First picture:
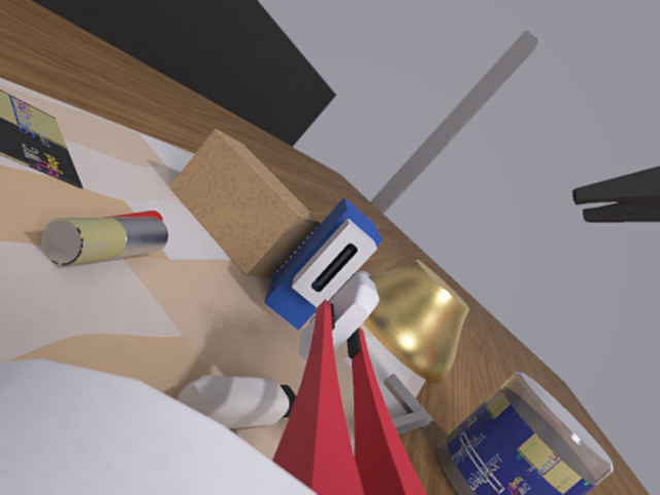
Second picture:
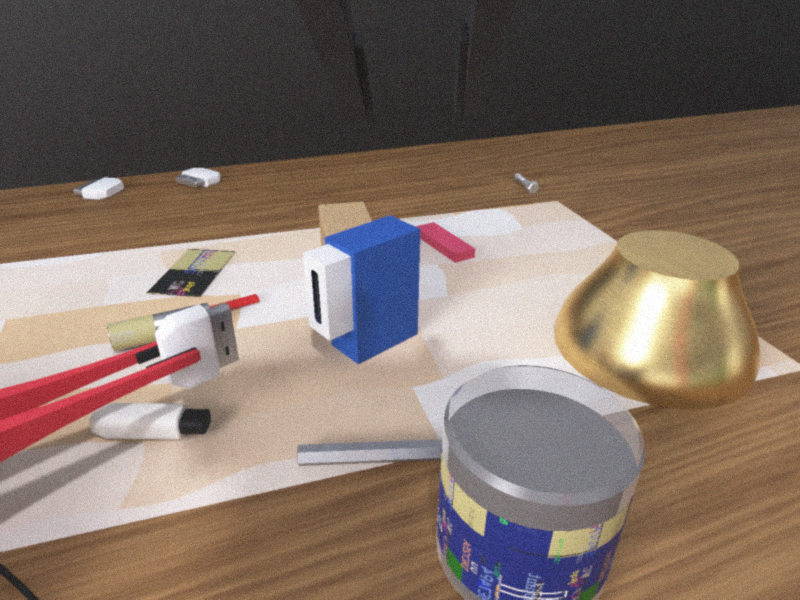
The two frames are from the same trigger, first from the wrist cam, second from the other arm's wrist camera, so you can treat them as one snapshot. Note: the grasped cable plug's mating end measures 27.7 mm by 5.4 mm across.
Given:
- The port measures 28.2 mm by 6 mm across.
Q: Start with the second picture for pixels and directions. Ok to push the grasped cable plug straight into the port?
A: Yes. It's lined up and straight, so slide it straight in.
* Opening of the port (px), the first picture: x=334, y=268
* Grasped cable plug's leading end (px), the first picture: x=336, y=301
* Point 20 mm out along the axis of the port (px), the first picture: x=335, y=281
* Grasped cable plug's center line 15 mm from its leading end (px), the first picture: x=337, y=316
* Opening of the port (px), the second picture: x=316, y=297
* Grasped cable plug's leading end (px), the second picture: x=232, y=331
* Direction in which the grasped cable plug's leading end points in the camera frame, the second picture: [0.75, -0.34, 0.57]
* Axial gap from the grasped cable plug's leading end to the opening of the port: 43 mm
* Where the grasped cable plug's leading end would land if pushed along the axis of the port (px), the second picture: x=316, y=297
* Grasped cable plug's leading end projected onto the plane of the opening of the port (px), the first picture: x=334, y=268
